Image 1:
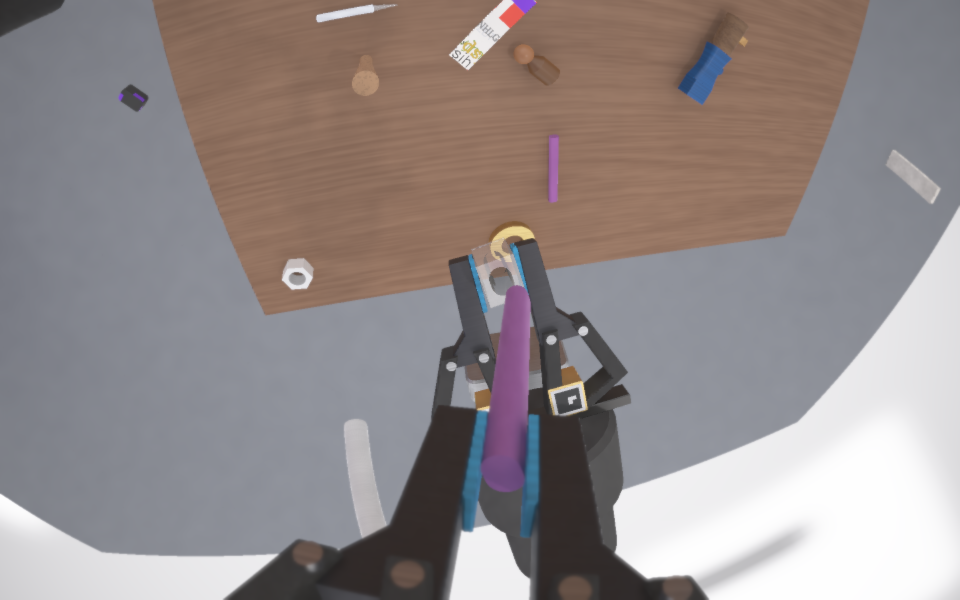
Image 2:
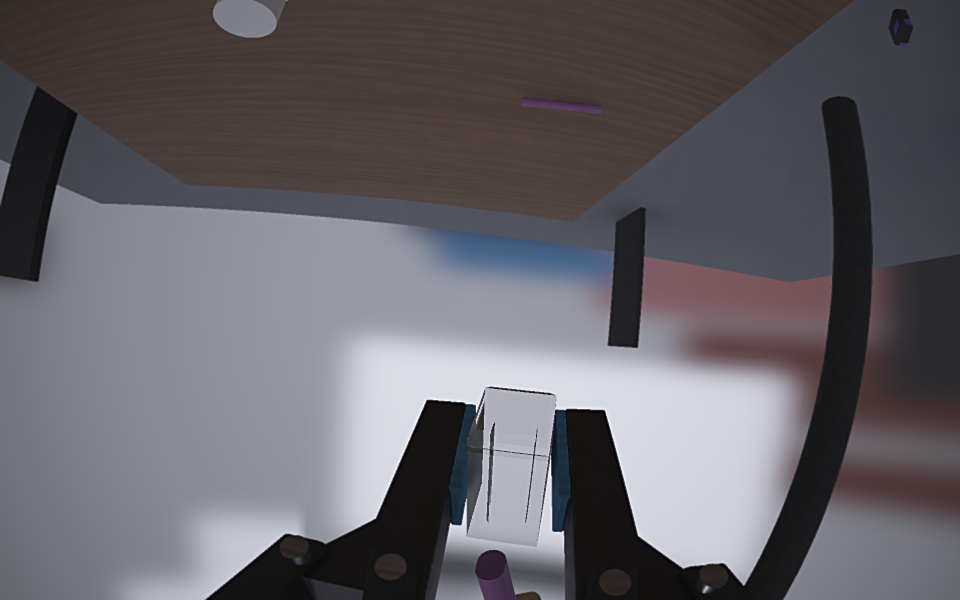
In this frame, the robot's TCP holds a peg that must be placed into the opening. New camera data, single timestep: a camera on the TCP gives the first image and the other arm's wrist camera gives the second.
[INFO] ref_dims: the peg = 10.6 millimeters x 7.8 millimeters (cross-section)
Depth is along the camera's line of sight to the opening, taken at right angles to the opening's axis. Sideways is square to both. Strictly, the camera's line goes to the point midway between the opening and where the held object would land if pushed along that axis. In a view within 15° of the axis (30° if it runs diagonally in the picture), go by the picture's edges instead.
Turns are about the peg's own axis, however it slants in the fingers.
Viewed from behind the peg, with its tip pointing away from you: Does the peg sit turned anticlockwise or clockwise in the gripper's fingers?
Anticlockwise
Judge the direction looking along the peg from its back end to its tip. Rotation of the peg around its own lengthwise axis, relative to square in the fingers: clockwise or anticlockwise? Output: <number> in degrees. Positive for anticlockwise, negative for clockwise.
22
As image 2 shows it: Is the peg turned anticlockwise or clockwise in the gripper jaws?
Clockwise
